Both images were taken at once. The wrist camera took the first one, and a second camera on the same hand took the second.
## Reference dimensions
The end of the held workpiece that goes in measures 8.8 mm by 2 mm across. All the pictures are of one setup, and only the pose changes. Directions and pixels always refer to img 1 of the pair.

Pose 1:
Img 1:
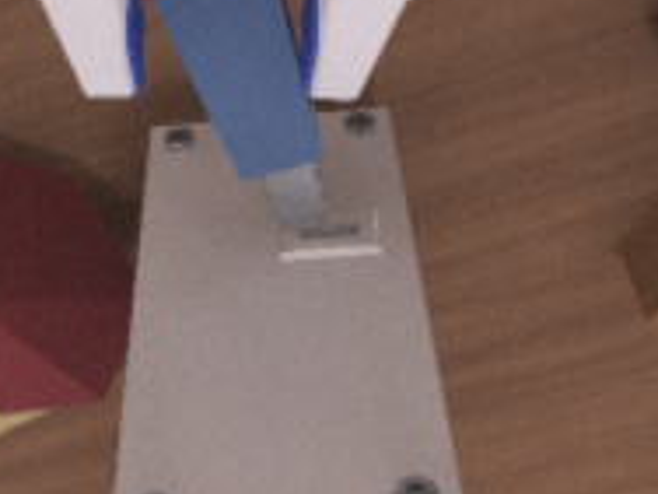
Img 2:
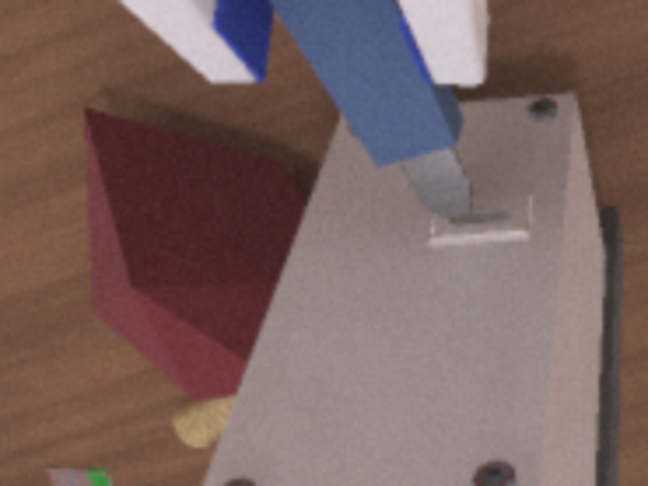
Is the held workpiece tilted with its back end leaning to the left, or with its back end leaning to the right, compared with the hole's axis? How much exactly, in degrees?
13° left
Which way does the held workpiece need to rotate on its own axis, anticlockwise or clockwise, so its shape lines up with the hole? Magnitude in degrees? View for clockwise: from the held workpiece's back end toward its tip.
0°
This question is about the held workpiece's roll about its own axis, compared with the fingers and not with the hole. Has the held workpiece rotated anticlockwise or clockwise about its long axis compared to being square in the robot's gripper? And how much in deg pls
2° clockwise

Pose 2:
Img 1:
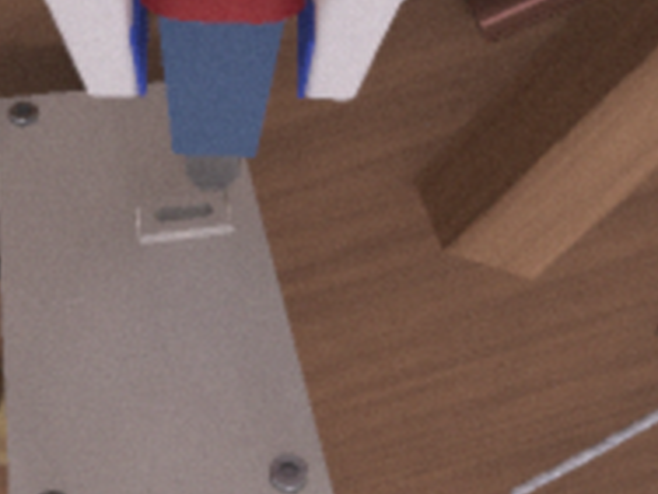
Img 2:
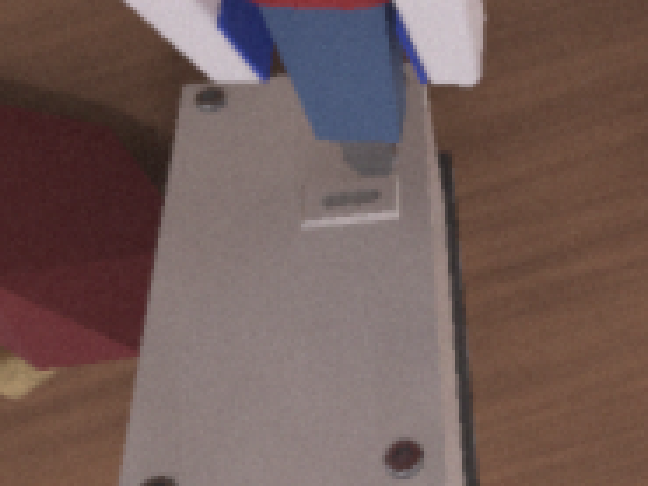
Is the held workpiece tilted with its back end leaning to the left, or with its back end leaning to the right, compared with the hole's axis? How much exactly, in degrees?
1° right
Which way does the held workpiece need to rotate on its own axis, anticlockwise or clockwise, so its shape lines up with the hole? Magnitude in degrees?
10° anticlockwise
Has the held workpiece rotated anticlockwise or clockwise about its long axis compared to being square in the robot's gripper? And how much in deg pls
0°

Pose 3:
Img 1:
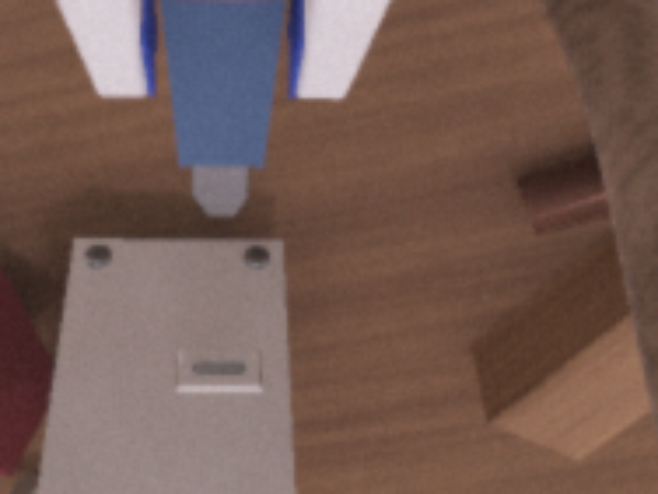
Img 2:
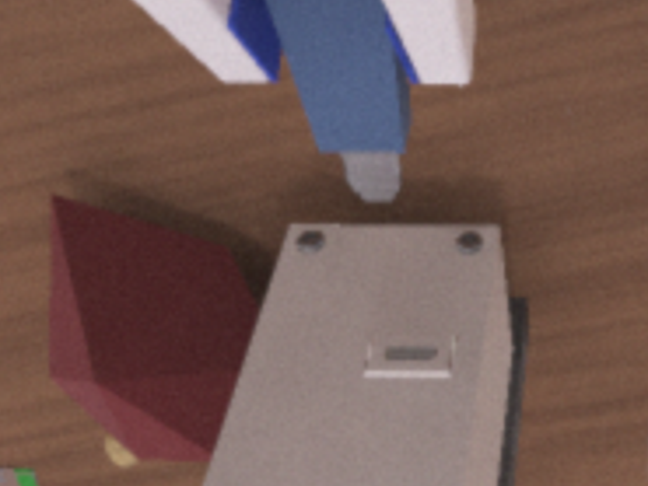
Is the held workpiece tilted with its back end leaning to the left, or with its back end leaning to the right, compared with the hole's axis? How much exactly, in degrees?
0°
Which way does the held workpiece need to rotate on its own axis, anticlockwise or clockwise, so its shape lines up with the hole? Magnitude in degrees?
0°
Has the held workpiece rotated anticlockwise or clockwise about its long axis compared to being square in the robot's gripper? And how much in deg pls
0°
